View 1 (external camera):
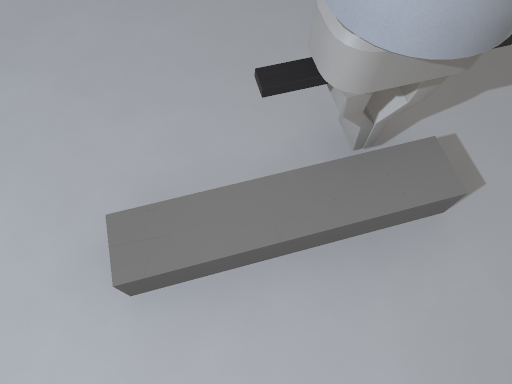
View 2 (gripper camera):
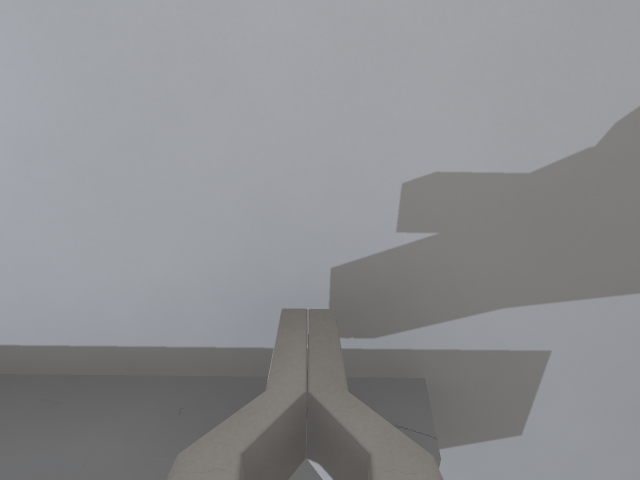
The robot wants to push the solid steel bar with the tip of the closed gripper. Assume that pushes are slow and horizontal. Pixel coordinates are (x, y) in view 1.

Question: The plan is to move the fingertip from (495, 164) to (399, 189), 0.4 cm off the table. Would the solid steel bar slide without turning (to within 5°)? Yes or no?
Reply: Yes
